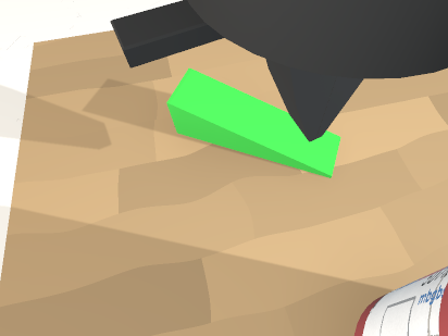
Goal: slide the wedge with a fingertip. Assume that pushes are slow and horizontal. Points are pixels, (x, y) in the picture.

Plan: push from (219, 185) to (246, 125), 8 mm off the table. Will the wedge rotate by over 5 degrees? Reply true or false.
true
